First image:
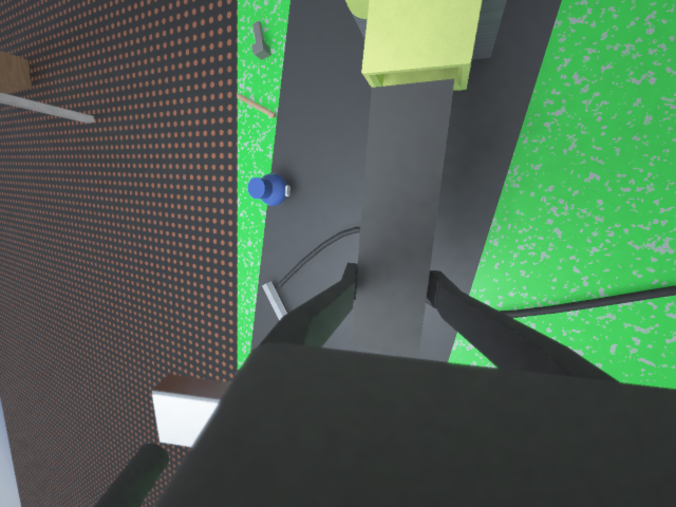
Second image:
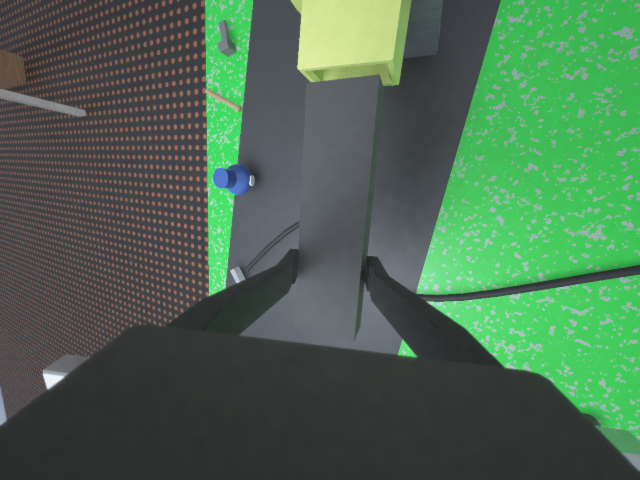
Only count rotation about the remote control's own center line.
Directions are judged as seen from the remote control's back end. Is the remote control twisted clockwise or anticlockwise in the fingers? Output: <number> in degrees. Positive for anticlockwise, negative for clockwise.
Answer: 17
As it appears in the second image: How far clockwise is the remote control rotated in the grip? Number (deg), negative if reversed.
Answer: -17
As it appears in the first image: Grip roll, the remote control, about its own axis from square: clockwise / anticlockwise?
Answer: anticlockwise
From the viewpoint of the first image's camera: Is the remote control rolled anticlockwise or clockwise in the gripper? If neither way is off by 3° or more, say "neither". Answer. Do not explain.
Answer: anticlockwise
